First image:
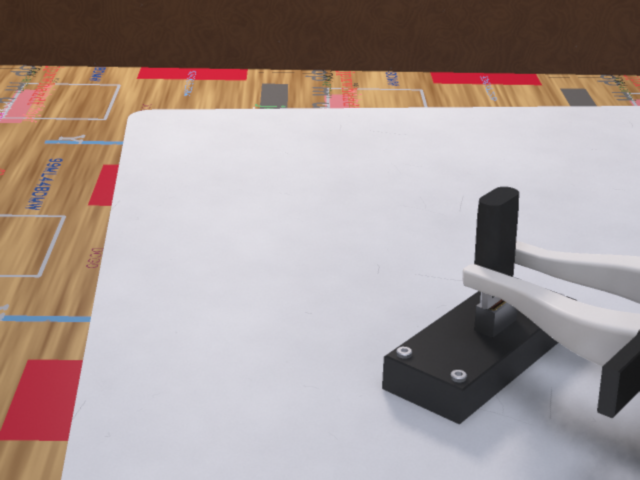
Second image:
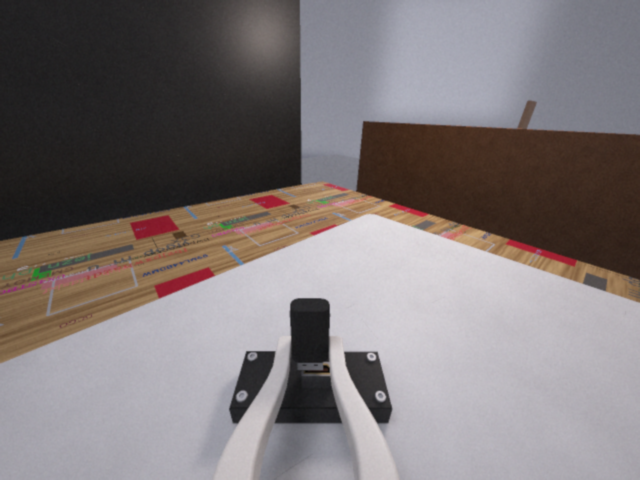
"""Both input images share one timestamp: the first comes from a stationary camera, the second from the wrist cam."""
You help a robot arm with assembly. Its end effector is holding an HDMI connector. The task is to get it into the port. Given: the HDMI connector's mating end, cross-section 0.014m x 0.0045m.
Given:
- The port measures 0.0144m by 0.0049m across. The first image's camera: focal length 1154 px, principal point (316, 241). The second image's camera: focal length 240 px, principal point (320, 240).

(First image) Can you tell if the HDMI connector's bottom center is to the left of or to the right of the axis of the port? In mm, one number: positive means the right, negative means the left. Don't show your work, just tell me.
-2.3
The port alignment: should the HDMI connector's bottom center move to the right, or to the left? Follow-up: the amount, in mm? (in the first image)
Right, 2.3 mm
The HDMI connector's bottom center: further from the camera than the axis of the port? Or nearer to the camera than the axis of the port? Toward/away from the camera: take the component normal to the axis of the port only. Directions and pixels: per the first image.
Nearer
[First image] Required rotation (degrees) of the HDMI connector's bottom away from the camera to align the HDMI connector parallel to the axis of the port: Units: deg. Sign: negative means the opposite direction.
+0.1
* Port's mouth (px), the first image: (497, 300)
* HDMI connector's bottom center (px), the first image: (491, 301)
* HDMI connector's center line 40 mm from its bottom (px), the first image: (498, 207)
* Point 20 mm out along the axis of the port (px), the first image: (502, 255)
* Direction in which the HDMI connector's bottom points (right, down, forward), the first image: [0.01, 0.90, 0.45]
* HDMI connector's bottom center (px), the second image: (310, 366)
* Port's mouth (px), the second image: (317, 368)
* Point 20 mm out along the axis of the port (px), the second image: (318, 344)
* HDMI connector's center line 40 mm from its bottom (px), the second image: (309, 311)
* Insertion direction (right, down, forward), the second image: [-0.03, 0.89, 0.46]
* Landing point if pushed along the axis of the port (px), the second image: (310, 368)
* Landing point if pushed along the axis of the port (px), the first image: (491, 304)
